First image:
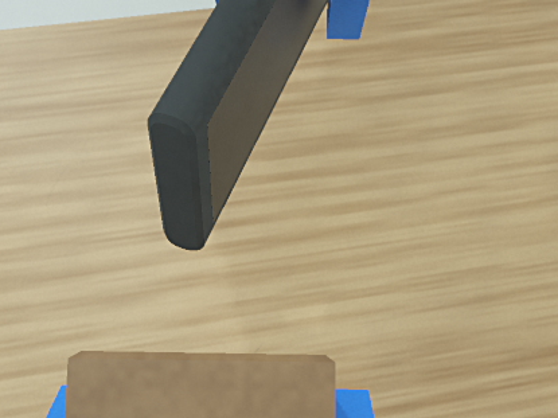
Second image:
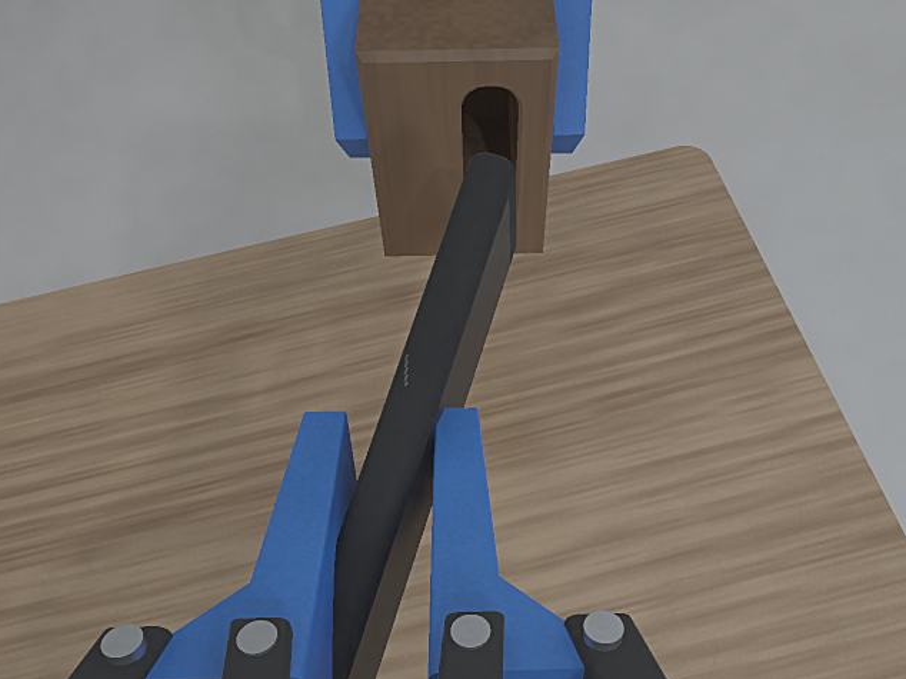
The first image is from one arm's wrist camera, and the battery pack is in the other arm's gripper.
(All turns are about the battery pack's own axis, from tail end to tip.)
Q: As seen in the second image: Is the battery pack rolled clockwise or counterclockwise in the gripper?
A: counterclockwise
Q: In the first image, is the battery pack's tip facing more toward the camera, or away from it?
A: toward
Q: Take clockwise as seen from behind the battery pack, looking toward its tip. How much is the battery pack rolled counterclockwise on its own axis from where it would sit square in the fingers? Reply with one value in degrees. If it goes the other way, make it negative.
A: 3
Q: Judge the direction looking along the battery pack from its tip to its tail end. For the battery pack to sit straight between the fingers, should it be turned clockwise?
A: no
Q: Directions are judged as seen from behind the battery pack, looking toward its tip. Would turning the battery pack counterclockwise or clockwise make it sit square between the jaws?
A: clockwise
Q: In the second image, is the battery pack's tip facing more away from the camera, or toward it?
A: away
